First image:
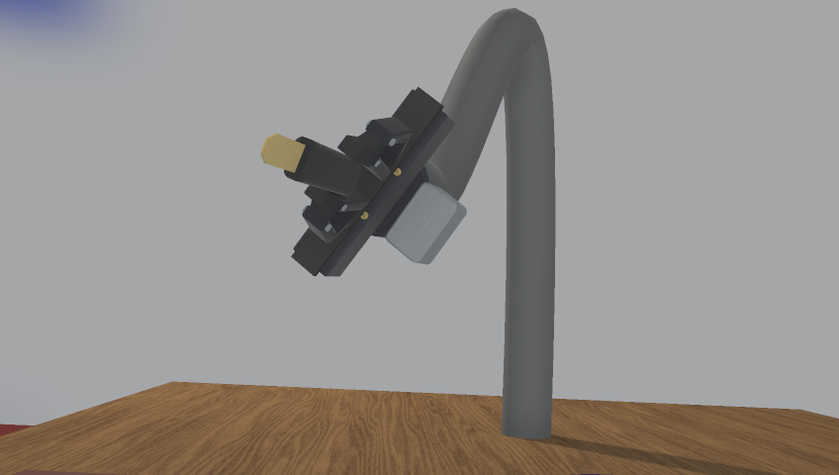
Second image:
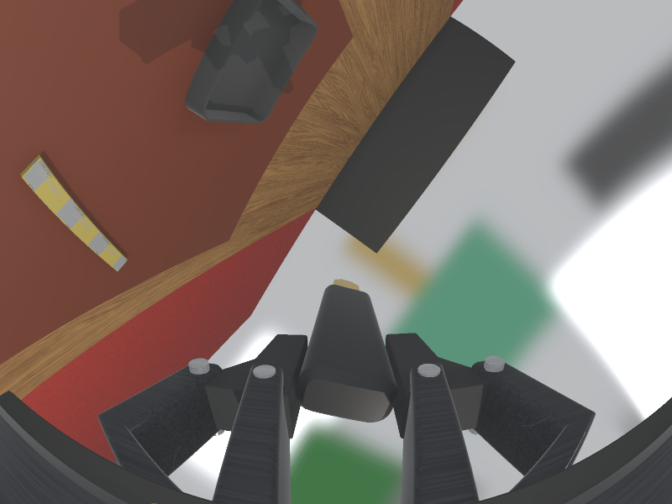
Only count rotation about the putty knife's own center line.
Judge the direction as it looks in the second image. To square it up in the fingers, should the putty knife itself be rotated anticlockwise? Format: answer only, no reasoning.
yes

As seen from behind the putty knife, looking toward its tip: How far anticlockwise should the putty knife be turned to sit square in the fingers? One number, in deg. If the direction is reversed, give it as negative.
+16
